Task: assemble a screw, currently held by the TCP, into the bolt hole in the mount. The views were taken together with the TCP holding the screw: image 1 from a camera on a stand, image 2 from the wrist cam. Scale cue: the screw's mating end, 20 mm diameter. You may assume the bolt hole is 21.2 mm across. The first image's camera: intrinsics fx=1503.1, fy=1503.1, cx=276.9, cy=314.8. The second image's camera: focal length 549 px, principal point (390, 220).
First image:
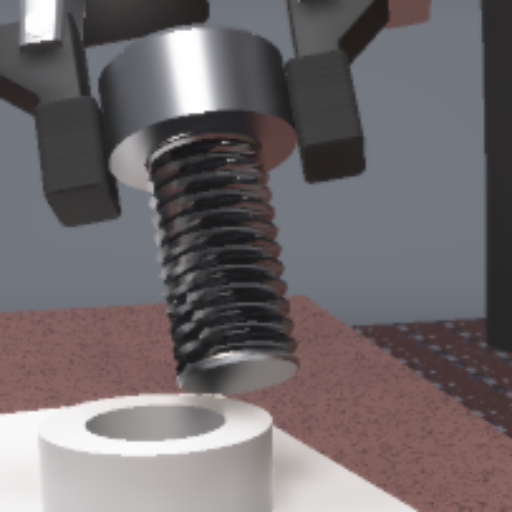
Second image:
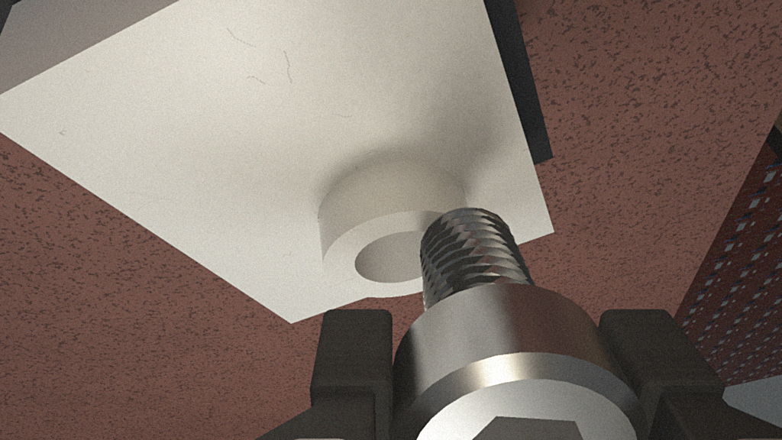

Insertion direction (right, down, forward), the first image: [0.02, 0.98, 0.19]
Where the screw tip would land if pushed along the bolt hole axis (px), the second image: (460, 230)
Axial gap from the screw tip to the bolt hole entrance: 4.7 mm
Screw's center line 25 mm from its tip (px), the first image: (215, 229)
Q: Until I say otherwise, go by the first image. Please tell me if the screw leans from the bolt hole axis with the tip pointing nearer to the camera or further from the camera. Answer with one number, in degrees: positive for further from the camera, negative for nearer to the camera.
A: -29.3
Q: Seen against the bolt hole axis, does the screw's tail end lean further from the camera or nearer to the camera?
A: Further
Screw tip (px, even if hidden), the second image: (466, 248)
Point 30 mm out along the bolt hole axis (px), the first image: (148, 224)
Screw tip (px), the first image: (239, 377)
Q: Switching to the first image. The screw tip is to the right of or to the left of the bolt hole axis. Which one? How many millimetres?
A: 13.1 mm right
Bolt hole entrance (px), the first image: (155, 422)
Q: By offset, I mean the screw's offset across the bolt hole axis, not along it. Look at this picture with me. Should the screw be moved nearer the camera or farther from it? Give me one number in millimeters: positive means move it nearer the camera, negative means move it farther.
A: +7.8 mm
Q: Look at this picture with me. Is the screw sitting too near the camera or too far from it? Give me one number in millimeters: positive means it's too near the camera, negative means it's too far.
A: -7.8 mm
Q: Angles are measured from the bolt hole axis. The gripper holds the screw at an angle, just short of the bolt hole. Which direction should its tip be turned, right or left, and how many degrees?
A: Left, 6.8 degrees
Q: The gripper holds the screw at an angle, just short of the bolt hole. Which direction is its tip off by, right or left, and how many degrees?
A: Right, 6.8 degrees
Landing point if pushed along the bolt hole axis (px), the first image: (240, 406)
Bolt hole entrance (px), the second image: (401, 258)
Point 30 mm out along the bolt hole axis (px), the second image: (428, 390)
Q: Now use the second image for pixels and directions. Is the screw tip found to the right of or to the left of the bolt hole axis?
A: Right
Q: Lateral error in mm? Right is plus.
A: 14.0 mm
